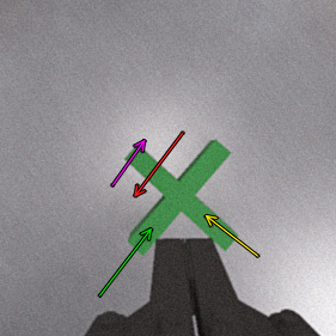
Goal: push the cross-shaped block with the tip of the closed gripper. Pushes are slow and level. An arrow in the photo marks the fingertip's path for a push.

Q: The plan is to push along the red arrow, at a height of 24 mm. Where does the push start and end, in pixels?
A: From [182, 132] to [135, 195]

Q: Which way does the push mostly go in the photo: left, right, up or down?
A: down

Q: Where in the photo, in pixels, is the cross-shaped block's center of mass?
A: [179, 194]

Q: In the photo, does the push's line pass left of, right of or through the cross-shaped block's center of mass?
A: Left of it

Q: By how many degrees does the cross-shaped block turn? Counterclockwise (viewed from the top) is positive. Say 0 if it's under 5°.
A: 39
